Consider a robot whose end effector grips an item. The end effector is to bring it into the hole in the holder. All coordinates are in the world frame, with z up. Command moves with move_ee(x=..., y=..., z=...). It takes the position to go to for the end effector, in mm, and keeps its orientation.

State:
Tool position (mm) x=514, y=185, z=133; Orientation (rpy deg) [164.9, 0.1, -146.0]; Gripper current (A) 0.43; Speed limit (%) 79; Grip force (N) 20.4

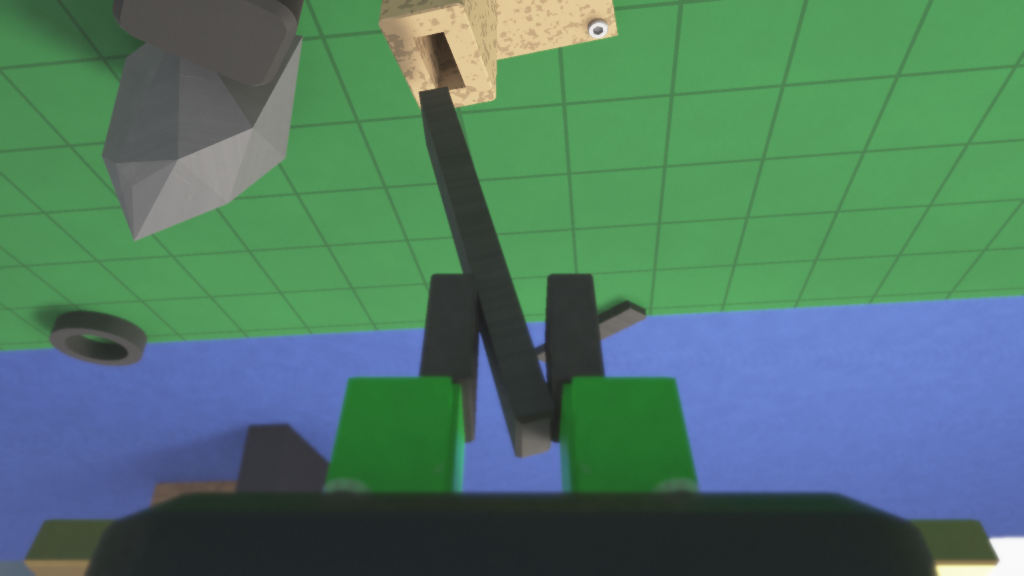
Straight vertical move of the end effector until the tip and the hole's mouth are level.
move_ee(x=514, y=185, z=123)

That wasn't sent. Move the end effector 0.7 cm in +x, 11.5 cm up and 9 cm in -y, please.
move_ee(x=521, y=95, z=248)
